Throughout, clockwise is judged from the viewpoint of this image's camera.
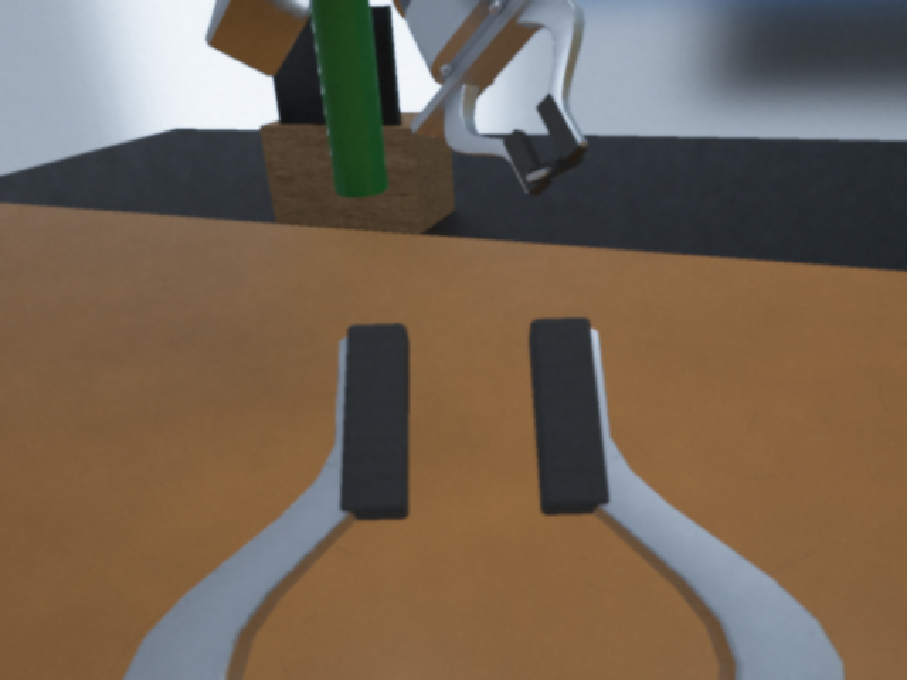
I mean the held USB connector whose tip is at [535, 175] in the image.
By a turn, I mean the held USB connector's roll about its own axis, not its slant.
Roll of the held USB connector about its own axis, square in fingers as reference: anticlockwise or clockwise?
clockwise
